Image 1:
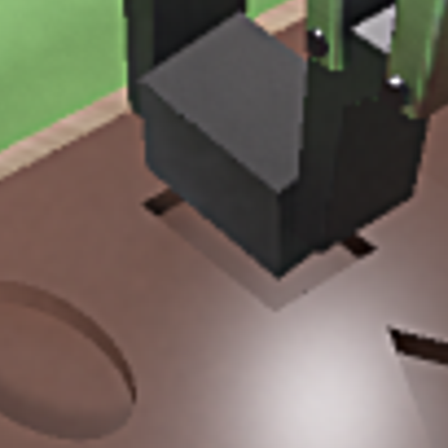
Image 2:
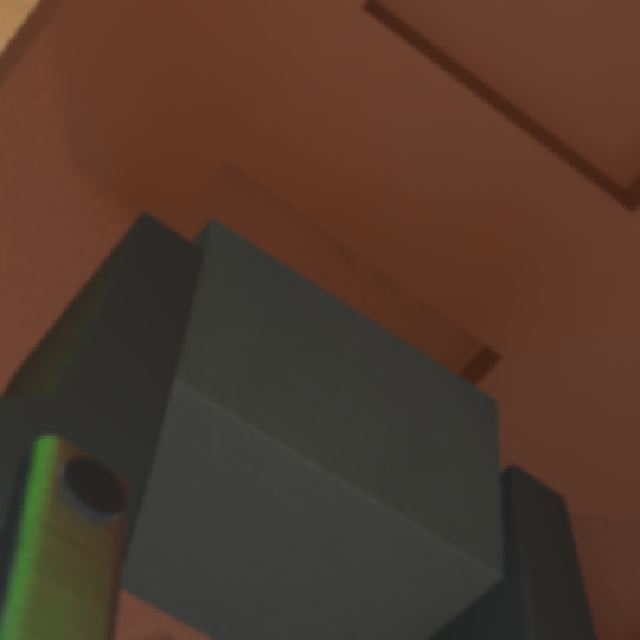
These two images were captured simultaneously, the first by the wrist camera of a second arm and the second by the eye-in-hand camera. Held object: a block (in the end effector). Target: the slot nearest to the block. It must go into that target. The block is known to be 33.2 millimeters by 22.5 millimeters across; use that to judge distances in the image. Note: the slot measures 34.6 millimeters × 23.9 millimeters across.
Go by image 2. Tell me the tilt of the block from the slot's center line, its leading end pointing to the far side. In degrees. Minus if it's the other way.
-9
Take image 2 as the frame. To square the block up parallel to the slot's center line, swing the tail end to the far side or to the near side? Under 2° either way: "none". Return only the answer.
near side
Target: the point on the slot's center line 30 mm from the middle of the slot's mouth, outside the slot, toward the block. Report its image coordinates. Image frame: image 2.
[272, 524]
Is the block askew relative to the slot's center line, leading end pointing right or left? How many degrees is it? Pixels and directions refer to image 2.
right, 1°
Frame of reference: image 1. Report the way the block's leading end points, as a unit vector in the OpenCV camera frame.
[0.09, 0.61, 0.79]
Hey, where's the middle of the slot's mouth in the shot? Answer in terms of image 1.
[257, 226]
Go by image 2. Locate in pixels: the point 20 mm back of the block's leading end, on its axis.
[267, 536]
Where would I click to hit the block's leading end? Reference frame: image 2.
[288, 383]
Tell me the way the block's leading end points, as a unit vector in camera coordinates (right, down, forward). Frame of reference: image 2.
[0.07, -0.54, 0.84]
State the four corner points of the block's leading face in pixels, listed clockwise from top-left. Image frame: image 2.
[212, 216], [498, 400], [354, 529], [80, 366]
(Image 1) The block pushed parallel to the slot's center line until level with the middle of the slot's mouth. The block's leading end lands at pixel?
[257, 224]
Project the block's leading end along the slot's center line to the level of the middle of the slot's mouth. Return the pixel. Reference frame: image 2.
[293, 338]
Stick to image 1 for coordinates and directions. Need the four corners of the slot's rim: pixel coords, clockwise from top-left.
[140, 203], [241, 146], [377, 248], [274, 312]
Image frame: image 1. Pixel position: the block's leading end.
[259, 187]
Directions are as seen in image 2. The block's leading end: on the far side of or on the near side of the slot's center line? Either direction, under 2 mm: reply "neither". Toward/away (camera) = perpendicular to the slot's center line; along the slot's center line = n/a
neither
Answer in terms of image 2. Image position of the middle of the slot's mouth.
[294, 343]
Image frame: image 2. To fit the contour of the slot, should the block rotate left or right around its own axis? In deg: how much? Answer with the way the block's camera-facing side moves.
0°
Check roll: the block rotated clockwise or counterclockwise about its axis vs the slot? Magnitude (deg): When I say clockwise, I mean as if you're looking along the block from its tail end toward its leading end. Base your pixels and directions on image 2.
0°
